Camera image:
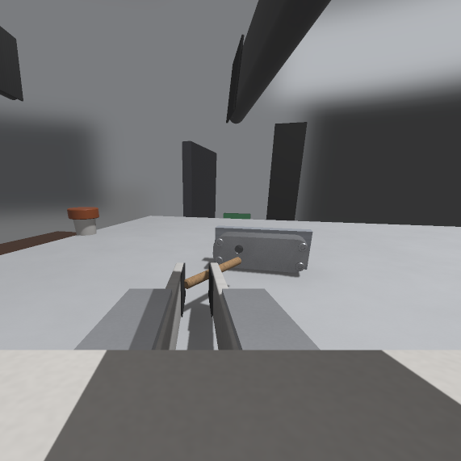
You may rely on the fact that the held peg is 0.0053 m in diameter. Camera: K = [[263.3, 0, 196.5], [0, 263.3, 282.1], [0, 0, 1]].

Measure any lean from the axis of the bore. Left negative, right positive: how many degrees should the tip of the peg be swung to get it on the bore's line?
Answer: -22°
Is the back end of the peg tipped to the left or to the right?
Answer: left
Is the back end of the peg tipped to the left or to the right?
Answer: left
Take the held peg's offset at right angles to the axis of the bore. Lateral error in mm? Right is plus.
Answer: 4.0 mm
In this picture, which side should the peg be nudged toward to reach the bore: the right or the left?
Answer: It should be nudged toward the left.
